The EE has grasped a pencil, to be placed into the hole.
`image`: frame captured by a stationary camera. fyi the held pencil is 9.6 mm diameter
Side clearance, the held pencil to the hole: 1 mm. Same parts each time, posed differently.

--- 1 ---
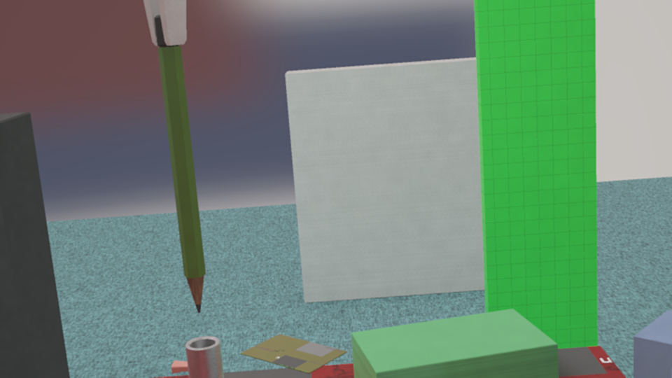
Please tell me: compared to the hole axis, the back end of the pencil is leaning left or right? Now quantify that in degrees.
0.0°

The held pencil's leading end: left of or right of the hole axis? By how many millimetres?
0.0 mm

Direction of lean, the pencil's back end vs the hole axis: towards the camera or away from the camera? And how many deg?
0.0°

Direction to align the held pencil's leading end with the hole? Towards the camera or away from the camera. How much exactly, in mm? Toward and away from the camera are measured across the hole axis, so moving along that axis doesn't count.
0.0 mm
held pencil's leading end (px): (199, 312)
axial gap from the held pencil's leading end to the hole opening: 14.2 mm

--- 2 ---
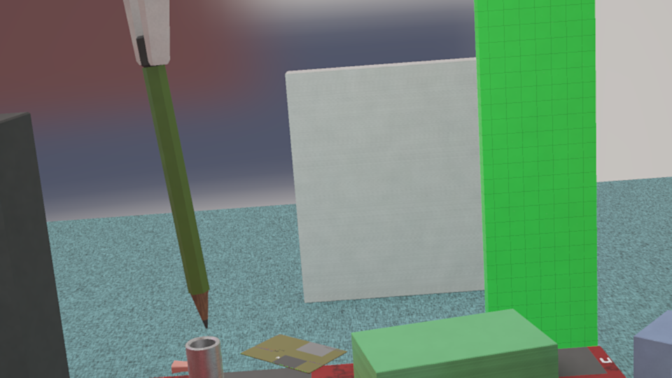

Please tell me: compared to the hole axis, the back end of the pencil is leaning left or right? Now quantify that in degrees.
left, 4.8°

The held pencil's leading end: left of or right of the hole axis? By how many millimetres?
right, 2.5 mm

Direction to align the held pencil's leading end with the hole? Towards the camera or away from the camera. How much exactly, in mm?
away, 1.8 mm
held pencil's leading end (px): (206, 328)
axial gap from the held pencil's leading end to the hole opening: 7.1 mm

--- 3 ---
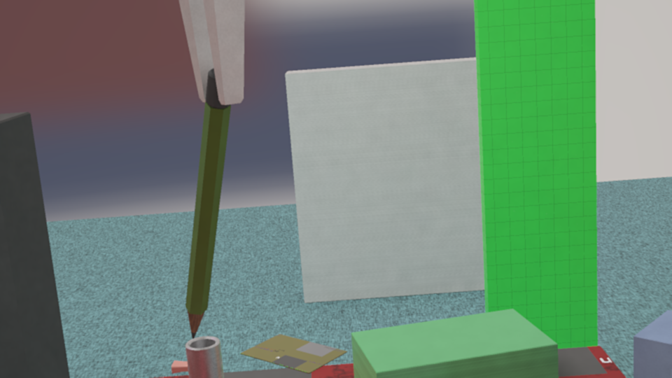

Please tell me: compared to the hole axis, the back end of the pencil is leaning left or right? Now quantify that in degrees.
right, 9.3°

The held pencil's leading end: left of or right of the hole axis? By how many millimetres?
left, 3.9 mm

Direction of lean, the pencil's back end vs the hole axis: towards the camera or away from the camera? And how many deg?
towards, 22.8°

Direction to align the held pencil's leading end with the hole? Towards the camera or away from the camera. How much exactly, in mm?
away, 2.6 mm
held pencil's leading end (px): (193, 337)
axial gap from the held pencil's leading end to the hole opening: 3.7 mm

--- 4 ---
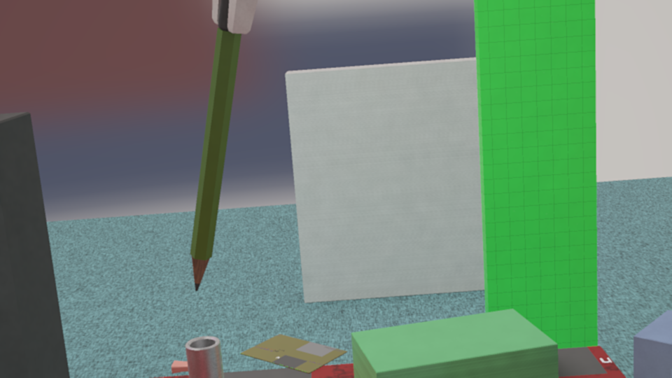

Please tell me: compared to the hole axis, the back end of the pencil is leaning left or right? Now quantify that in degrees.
right, 11.9°

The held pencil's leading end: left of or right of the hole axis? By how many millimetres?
left, 0.1 mm

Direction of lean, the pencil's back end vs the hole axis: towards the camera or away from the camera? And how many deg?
towards, 11.9°

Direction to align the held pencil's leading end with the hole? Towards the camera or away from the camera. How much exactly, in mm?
towards, 0.4 mm
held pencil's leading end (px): (196, 290)
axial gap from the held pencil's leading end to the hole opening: 24.4 mm
